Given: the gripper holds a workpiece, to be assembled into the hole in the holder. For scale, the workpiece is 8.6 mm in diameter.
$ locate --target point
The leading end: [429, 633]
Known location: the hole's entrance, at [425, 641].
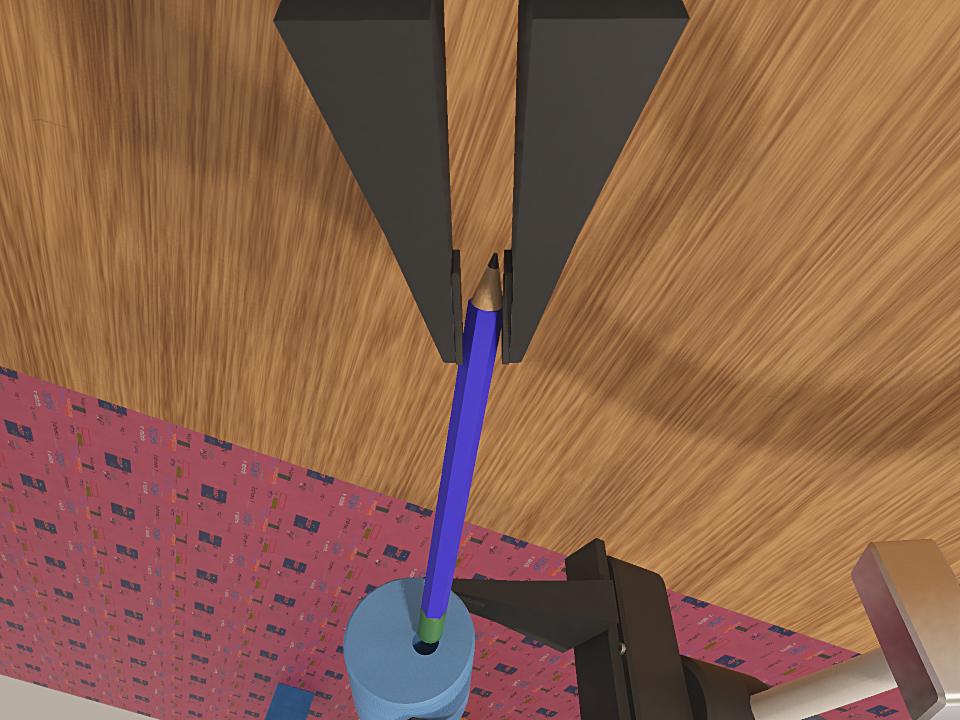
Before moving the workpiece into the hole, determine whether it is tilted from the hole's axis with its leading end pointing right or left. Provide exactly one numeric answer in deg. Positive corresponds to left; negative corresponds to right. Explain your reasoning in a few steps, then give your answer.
Leading end at [429, 633]
50 mm back along its center line: [446, 535]
If it were straight, that would be at [430, 559]
The difference has a component of 16.9 px right
At about 3.47 px/mm, that's 16.9 / 3.47 = 4.9 mm
Its tail end leans asin(4.9 / 50) = 6° that way, so its leading end points left
=> 6
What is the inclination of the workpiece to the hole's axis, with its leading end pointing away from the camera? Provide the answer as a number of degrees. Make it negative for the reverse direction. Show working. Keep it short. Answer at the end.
If it were straight, the workpiece would be seen about 23° from end-on
It's seen about 33° from end-on
Its tail end leans 33 - 23 = 10° away from the camera, so its leading end points towards the camera
=> -10
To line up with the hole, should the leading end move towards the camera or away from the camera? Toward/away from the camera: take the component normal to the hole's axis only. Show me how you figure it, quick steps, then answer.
Leading end at [429, 633], hole at [425, 641]
Gap along the axis ≈ 3.5 mm
Pushed straight in, it lands at [429, 637]
Its miss has a component of 4.1 px away from the camera
Scale that way ≈ 2.93 px/mm
Offset = 4.1 / 2.93 = 1.4 mm
=> Towards
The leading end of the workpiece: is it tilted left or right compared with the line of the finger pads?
Left
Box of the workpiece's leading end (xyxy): [420, 624, 439, 642]
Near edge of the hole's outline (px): [425, 655]
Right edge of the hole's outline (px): [438, 641]
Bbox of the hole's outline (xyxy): [412, 628, 438, 655]
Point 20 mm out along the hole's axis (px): [425, 615]
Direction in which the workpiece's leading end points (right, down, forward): [-0.14, 0.80, 0.58]
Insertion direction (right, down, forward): [-0.05, 0.70, 0.71]
